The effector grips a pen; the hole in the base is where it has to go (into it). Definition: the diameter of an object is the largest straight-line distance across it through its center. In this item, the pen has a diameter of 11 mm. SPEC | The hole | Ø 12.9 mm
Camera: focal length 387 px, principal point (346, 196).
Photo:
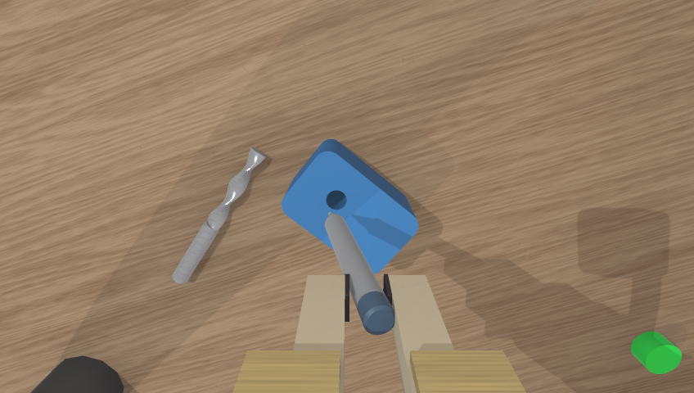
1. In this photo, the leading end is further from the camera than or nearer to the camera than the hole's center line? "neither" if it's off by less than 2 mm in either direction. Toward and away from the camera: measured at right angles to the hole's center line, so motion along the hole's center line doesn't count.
neither
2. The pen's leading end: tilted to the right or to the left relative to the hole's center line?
left
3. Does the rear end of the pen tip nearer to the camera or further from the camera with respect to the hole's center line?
nearer
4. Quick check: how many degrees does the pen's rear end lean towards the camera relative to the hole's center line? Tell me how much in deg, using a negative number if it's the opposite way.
1.8
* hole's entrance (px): (336, 200)
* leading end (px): (329, 212)
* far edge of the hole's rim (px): (335, 209)
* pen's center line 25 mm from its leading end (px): (337, 229)
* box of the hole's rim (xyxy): [326, 190, 346, 209]
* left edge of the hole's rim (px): (326, 199)
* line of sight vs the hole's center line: 18.2 deg
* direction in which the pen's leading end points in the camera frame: [-0.19, -0.29, 0.94]
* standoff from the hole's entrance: 23 mm
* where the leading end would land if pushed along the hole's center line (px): (331, 200)
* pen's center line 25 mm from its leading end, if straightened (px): (327, 229)
